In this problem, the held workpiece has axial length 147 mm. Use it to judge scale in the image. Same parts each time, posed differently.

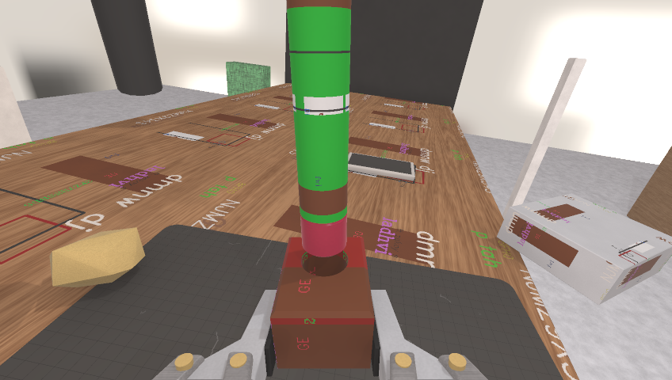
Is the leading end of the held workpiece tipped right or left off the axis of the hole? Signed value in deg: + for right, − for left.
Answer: 0

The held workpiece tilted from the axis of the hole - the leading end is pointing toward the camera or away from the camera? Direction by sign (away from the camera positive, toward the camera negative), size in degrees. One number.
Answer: 0
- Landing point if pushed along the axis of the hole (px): (324, 259)
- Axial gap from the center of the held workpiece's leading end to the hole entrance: 7 mm

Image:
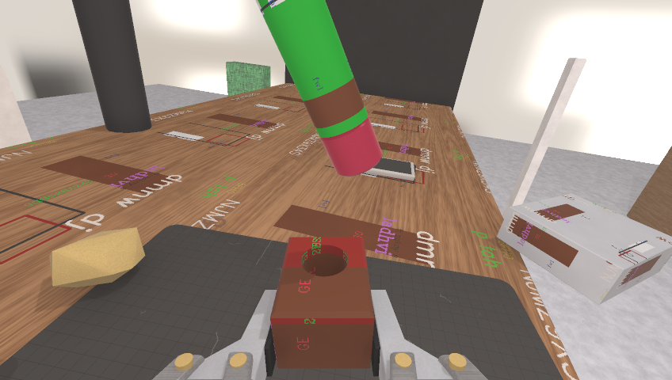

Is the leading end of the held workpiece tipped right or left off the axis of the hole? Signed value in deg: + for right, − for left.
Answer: 23

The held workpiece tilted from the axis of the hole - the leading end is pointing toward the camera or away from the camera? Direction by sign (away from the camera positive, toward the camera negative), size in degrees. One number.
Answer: 2
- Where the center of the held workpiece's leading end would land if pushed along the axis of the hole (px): (356, 254)
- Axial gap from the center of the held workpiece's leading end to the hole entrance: 38 mm

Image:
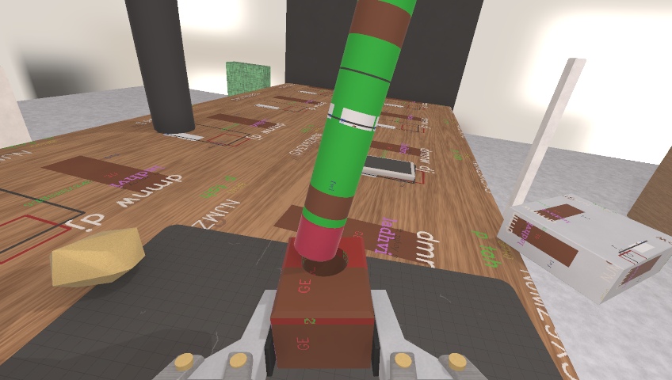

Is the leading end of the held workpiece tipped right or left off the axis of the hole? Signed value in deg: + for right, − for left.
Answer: -16

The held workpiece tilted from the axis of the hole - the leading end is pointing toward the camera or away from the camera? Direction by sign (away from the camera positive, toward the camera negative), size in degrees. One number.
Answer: -6
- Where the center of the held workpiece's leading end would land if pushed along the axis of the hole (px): (314, 255)
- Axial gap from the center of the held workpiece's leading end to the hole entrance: 3 mm

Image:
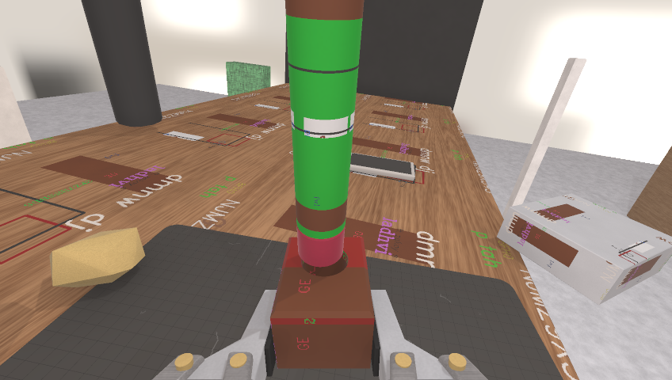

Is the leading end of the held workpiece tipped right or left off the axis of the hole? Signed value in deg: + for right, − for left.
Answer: -2

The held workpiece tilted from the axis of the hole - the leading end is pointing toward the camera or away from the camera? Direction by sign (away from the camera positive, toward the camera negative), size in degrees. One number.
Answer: 10
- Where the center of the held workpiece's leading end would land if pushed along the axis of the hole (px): (321, 263)
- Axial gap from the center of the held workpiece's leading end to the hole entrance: 6 mm

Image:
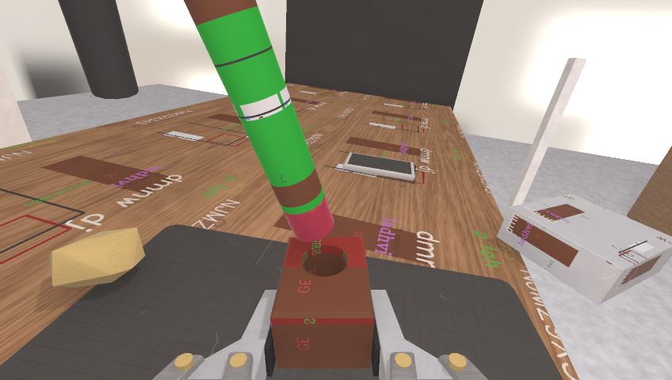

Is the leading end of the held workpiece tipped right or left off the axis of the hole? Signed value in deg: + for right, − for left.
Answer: 16

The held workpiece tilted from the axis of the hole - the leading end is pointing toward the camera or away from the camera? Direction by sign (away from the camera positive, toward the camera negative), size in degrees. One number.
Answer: 6
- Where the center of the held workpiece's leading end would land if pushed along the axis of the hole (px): (315, 246)
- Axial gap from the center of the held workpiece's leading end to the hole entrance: 9 mm

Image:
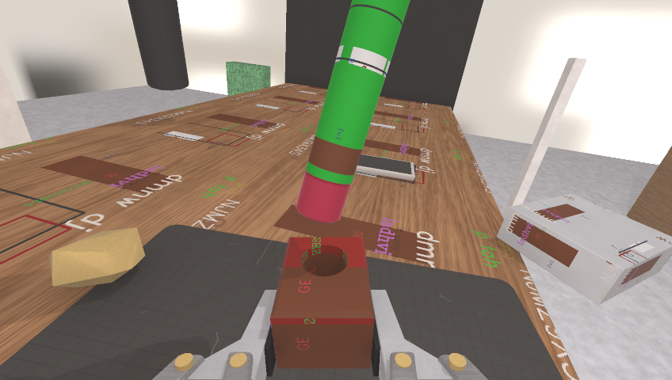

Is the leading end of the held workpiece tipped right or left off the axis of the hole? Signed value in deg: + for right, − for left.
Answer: -17

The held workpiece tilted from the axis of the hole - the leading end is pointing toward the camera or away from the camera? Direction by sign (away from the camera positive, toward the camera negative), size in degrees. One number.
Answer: -10
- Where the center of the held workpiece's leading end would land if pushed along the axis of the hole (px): (318, 257)
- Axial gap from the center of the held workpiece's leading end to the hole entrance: 20 mm

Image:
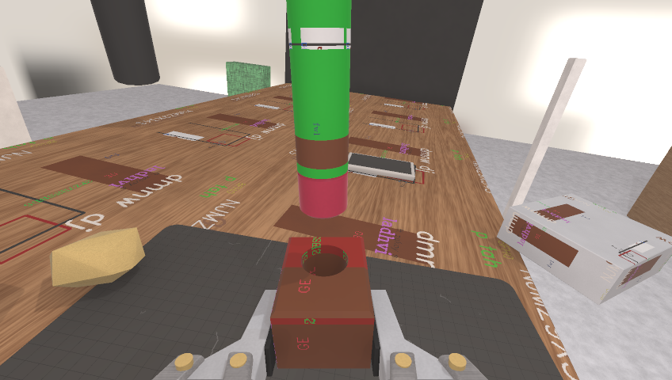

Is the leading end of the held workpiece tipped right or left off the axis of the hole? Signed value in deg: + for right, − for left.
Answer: 0

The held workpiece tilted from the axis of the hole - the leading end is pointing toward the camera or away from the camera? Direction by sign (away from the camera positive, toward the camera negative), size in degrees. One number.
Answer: 0
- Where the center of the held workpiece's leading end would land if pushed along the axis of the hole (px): (324, 259)
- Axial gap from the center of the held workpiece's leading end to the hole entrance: 23 mm

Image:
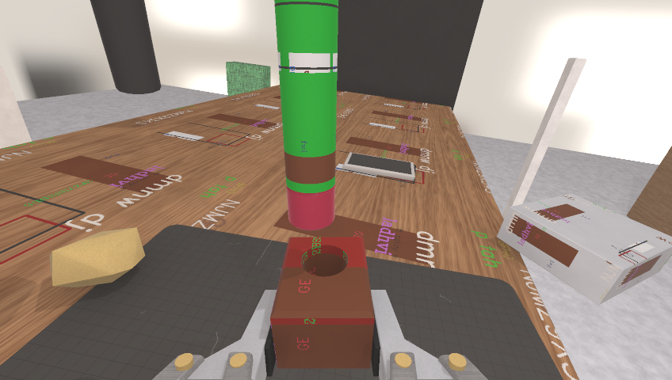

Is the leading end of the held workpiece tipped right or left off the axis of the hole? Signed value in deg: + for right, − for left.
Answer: -1

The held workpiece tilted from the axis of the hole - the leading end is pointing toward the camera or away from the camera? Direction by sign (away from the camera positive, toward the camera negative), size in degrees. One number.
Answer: 0
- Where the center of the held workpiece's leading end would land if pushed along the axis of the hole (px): (313, 257)
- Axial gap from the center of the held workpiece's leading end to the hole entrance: 17 mm
